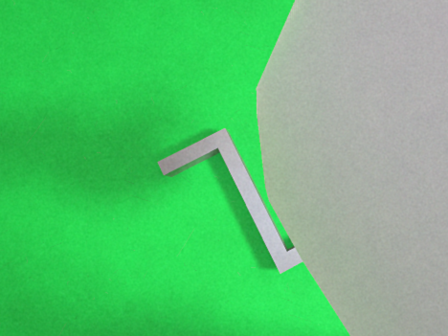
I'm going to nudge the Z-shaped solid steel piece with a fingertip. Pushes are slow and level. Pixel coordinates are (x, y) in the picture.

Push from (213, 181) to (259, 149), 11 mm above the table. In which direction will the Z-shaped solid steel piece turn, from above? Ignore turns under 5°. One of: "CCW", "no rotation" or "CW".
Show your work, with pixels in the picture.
In the picture, it goes mostly right.
The center of mass is at (253, 198).
The push's line passes above the center of mass.
Pushing right, above the center of mass, turns it clockwise.
Answer: CW
